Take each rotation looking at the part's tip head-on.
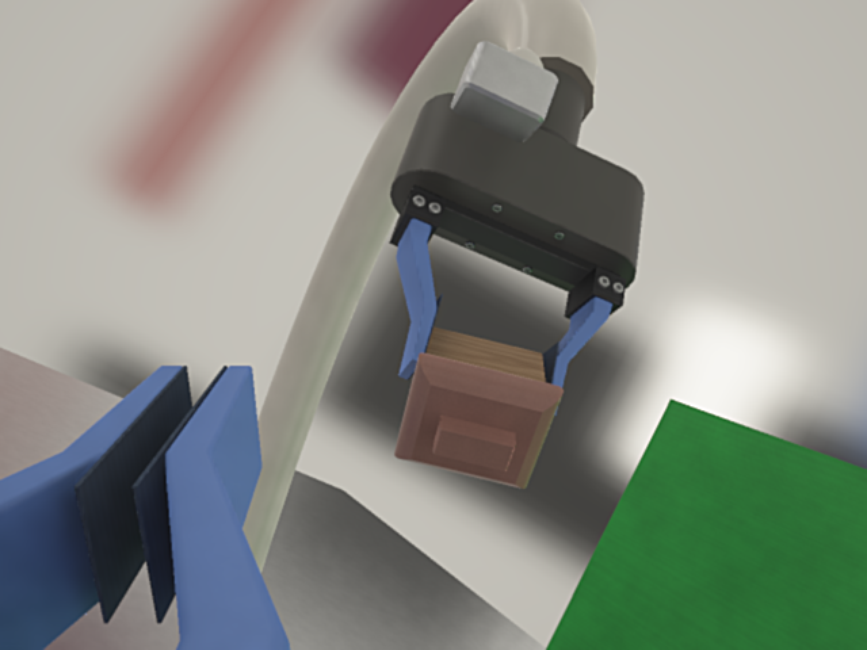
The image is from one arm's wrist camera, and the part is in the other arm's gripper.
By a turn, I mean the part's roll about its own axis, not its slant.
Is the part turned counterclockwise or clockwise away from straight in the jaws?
counterclockwise
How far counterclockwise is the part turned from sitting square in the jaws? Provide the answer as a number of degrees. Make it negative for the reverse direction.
11
